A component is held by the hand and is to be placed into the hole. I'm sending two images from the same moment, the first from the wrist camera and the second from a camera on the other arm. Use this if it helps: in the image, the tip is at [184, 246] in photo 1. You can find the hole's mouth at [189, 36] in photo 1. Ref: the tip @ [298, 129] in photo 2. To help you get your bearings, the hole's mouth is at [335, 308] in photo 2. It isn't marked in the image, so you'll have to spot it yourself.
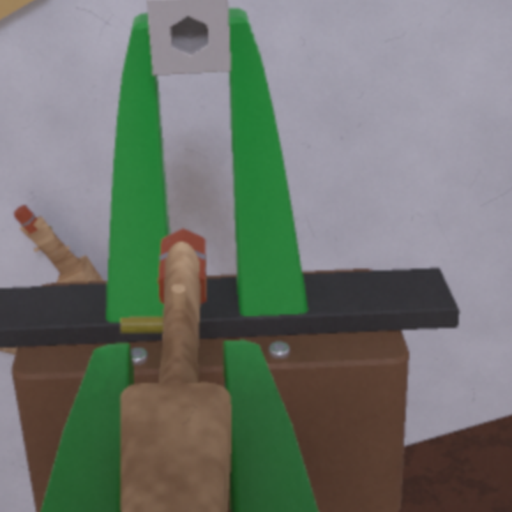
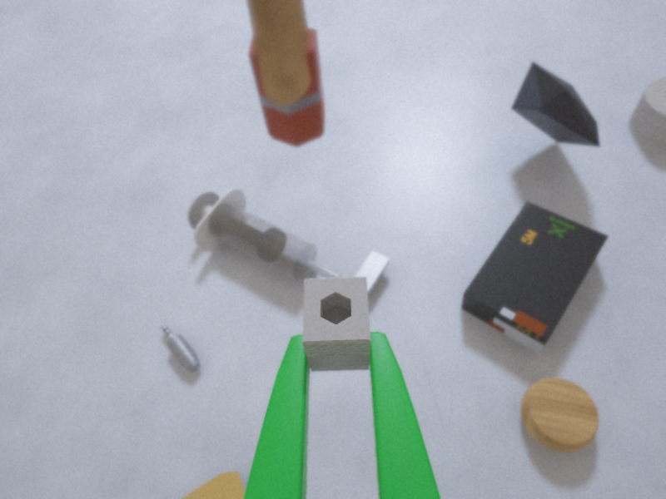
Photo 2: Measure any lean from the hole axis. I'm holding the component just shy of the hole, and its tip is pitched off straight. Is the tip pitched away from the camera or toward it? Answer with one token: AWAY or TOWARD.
TOWARD
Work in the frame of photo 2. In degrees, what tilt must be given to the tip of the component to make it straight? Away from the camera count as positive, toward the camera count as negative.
+3°
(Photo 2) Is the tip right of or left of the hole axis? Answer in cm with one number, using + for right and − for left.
-0.2
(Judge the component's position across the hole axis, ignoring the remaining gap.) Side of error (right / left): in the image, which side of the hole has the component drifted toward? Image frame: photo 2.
Left
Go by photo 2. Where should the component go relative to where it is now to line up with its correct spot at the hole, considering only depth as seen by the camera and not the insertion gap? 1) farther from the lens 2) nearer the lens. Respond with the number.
1
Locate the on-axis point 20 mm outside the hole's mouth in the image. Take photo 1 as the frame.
[190, 83]
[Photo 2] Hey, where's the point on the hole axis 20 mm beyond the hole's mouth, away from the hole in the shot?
[331, 267]
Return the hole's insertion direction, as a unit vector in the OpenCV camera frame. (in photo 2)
[0.05, 0.53, 0.84]
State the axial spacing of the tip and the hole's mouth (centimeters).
6.1 cm
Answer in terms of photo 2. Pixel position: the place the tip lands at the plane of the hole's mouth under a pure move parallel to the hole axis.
[329, 326]
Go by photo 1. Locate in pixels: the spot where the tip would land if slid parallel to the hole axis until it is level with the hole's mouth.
[183, 58]
